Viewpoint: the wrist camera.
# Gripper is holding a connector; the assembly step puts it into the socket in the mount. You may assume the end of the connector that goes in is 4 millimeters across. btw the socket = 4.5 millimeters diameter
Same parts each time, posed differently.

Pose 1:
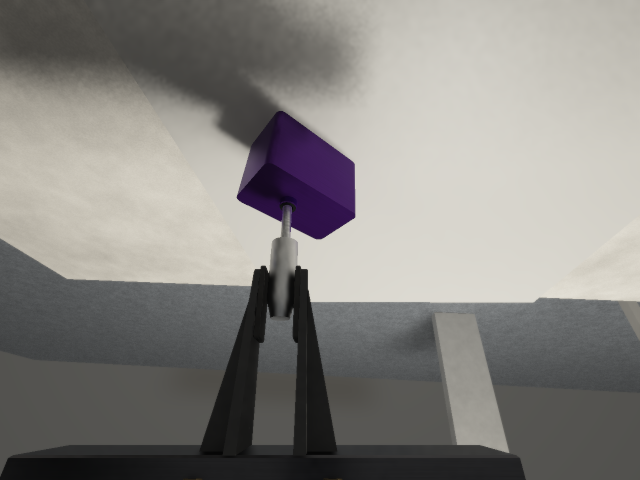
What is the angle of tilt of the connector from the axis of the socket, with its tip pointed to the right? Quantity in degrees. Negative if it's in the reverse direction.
-4

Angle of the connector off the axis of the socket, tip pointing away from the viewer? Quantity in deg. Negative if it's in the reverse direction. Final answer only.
-5

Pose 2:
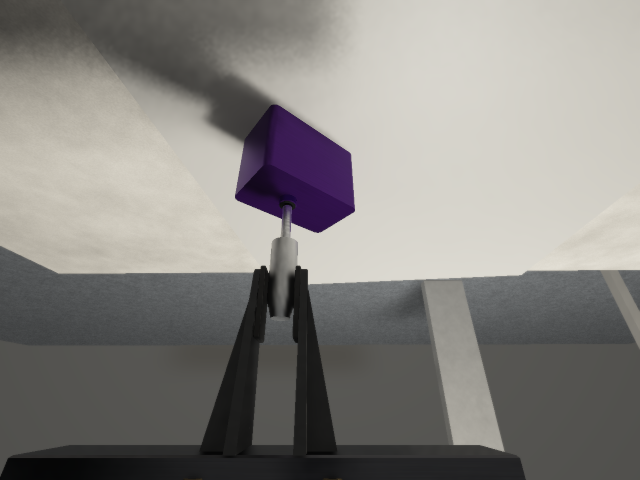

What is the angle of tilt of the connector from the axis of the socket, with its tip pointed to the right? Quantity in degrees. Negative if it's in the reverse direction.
0

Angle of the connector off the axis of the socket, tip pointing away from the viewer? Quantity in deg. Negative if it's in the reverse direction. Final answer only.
0

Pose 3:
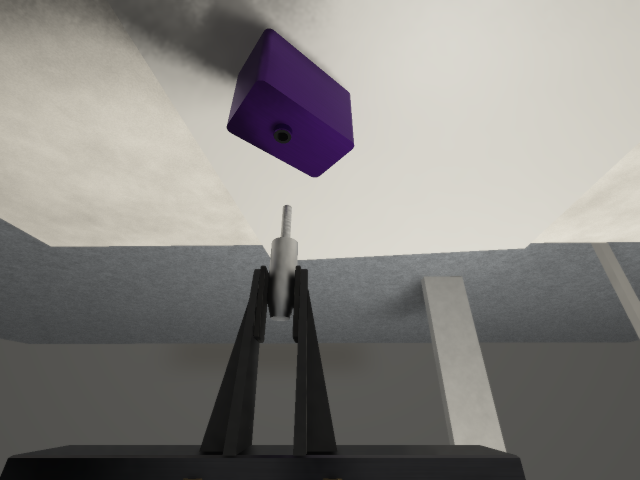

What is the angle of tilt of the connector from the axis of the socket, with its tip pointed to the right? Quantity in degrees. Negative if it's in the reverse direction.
0

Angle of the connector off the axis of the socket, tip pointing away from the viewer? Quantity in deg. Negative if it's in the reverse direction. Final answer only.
0

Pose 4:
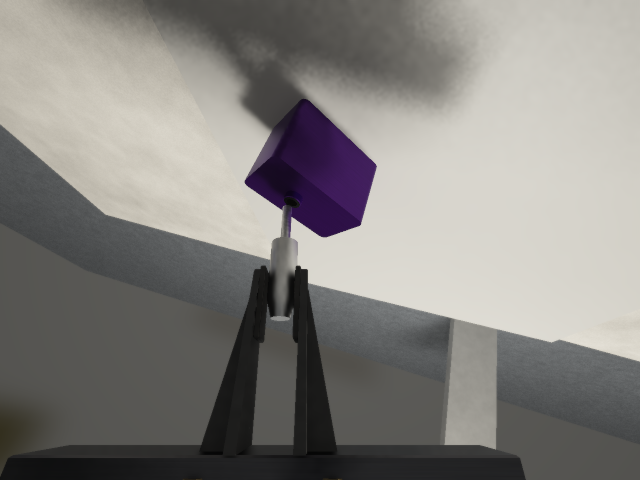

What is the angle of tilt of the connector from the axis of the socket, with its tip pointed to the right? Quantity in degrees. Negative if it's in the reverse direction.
-16

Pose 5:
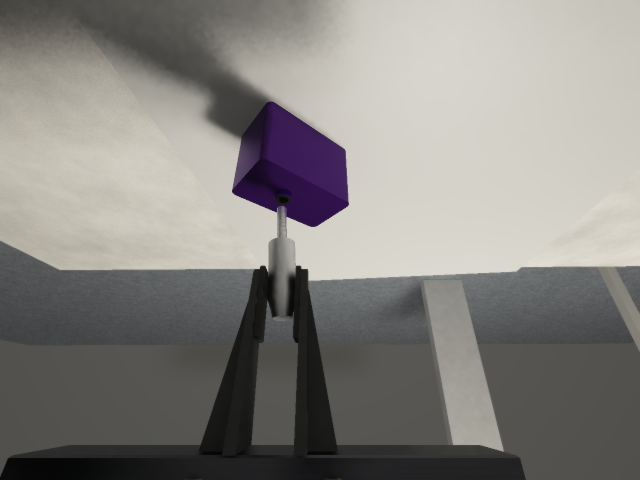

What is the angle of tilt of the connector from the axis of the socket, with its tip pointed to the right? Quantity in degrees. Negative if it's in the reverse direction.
-4

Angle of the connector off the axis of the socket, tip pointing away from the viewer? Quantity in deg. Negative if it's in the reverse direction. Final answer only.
+2

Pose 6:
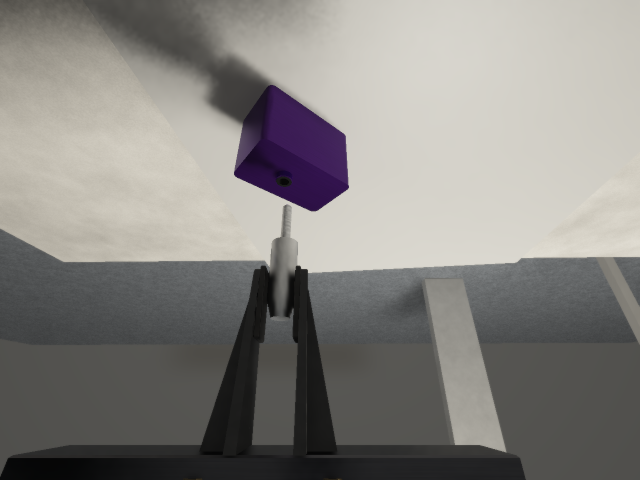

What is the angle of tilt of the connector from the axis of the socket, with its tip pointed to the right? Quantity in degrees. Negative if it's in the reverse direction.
0

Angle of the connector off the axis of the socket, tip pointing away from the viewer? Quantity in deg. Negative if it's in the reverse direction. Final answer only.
0
